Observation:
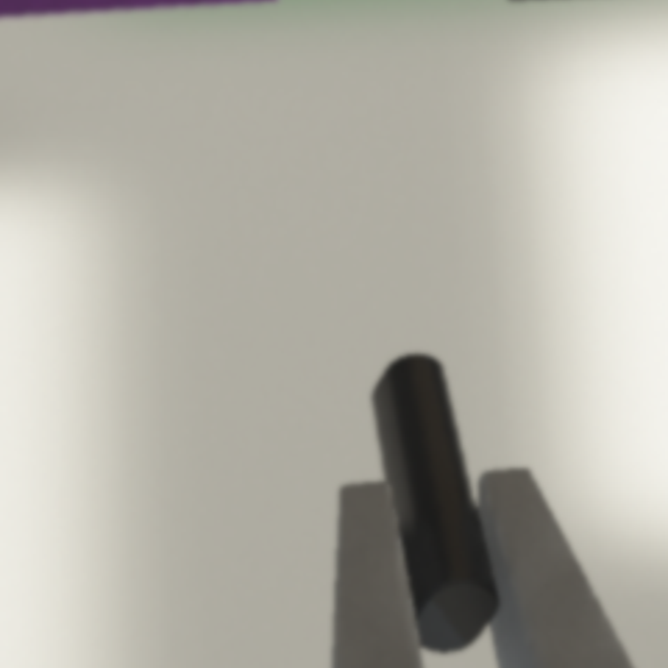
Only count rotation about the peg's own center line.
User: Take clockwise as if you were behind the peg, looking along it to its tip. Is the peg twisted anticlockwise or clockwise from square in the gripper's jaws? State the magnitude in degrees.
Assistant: clockwise, 28°
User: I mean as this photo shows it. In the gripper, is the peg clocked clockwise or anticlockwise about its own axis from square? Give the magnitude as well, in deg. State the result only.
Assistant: clockwise, 28°
